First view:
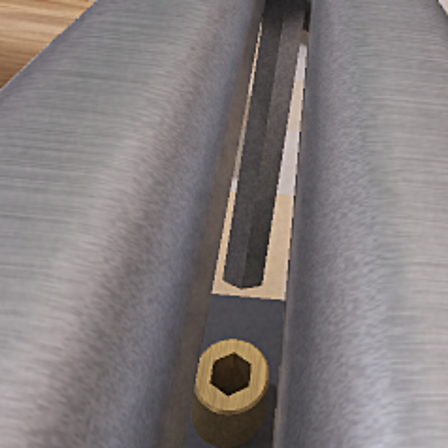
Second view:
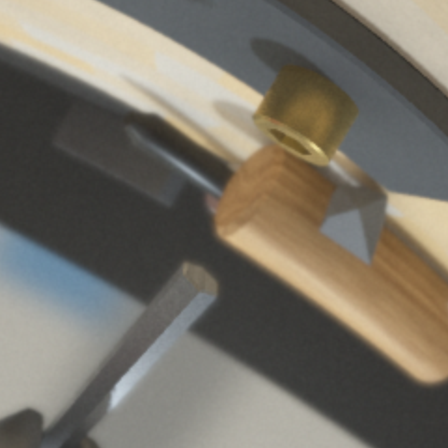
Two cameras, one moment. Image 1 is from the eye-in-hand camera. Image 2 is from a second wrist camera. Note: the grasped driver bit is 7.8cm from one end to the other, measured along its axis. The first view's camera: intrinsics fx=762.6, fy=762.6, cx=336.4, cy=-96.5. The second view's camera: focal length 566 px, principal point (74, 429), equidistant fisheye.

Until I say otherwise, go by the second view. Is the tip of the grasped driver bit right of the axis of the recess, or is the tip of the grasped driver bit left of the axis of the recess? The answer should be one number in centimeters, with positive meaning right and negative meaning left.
-0.04
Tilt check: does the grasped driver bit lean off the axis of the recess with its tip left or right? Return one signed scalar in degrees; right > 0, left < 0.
9
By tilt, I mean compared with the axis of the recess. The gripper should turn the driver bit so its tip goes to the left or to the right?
So the tip goes to the left.
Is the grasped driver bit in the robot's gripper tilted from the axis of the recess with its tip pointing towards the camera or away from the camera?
towards
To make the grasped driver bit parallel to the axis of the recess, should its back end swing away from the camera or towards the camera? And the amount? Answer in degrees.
towards, 22°
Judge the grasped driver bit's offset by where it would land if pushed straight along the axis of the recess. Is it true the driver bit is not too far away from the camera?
Yes
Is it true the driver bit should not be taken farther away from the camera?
No
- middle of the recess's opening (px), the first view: (231, 373)
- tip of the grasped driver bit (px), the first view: (242, 278)
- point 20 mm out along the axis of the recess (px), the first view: (238, 289)
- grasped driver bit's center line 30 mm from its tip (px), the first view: (273, 79)
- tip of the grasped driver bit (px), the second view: (202, 277)
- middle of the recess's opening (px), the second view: (289, 142)
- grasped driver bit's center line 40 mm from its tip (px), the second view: (68, 428)
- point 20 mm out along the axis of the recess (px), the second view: (216, 260)
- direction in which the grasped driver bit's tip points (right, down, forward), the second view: [0.47, -0.52, -0.71]
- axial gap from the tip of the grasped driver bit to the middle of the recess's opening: 2.32 cm
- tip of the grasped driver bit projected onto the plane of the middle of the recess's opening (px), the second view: (287, 139)
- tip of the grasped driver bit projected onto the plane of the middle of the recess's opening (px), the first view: (234, 377)
